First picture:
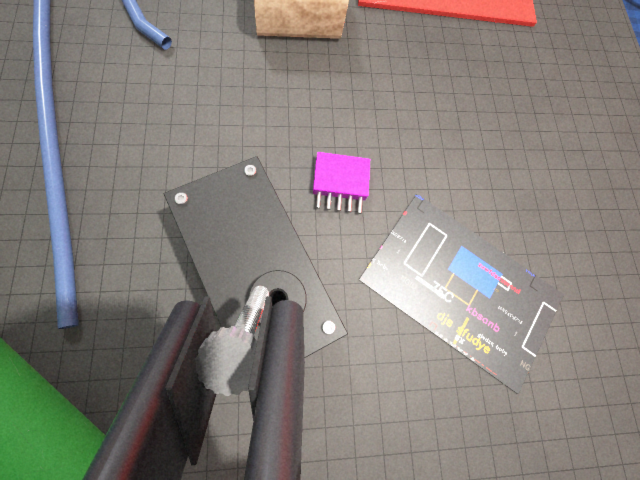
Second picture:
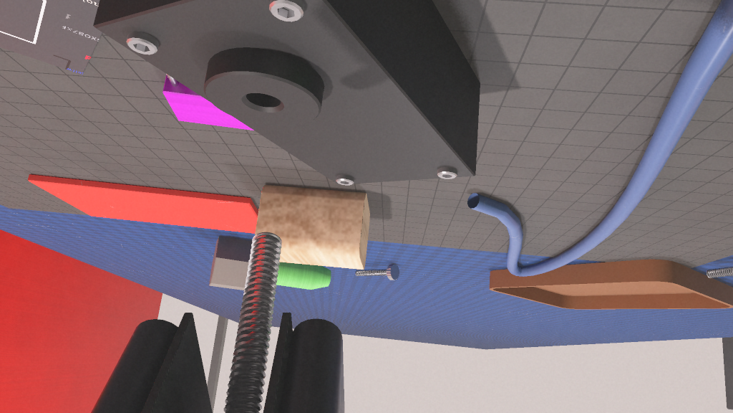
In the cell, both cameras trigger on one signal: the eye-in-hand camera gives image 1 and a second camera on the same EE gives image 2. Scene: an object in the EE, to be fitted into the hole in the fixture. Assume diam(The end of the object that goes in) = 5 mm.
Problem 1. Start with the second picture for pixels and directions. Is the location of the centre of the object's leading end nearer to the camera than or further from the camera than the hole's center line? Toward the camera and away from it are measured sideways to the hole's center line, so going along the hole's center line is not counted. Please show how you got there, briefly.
Tip at (267, 240), hole at (262, 103)
Gap along the axis ≈ 25.0 mm
Pushed straight in, it lands at (288, 103)
Its miss has a component of 4.3 px nearer to the camera
Scale that way ≈ 2.38 px/mm
Offset = 4.3 / 2.38 = 1.8 mm
Answer: nearer
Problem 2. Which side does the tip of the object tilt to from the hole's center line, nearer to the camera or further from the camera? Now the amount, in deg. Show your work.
If it were straight, the object would be seen about 79° from end-on
It's seen about 52° from end-on
Its back end leans 79 - 52 = 27° nearer to the camera, so its tip points further from the camera
Answer: further, 27 deg
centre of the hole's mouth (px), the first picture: (277, 298)
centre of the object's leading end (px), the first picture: (260, 293)
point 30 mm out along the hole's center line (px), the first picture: (276, 288)
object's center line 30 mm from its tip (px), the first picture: (236, 345)
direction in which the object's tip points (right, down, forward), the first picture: [0.00, -0.18, 0.98]
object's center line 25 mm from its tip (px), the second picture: (246, 384)
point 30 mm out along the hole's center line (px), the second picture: (236, 268)
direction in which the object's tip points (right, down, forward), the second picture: [0.00, -0.75, 0.66]
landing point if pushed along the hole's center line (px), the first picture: (264, 301)
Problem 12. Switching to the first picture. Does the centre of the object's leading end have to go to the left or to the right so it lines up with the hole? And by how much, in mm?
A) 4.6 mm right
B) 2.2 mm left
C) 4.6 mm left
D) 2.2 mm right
A
